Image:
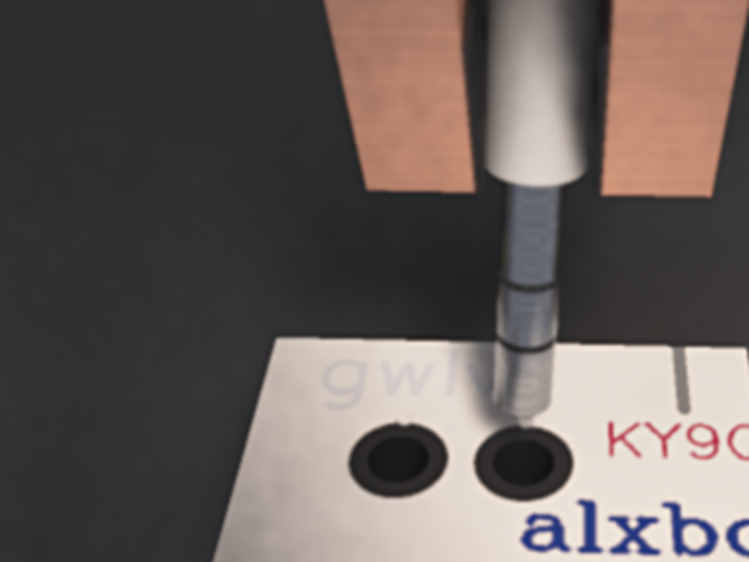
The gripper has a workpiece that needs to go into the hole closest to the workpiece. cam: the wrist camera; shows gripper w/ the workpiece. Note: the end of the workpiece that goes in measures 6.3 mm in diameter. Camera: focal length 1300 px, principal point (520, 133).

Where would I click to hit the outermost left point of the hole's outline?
(492, 462)

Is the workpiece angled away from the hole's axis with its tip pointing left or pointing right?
Left

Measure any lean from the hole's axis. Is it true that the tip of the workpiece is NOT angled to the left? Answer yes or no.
no

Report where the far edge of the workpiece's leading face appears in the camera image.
(522, 393)

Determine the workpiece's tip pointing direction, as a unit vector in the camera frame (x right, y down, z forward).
[-0.04, 0.90, 0.43]

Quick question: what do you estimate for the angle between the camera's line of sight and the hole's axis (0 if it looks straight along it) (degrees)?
42.2

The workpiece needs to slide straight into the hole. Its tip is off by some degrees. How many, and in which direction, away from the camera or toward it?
7.9 degrees, toward the camera.

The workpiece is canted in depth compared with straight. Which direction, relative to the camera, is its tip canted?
Toward the camera

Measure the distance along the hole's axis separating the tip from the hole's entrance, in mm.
9

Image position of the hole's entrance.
(523, 462)

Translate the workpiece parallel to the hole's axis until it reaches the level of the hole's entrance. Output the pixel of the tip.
(523, 463)

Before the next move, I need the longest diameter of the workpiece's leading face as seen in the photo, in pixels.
40

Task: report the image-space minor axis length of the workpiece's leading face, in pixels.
25

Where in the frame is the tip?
(522, 405)

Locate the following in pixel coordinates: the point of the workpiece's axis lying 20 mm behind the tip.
(530, 247)

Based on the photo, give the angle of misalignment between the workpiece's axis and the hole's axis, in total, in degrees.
8.4
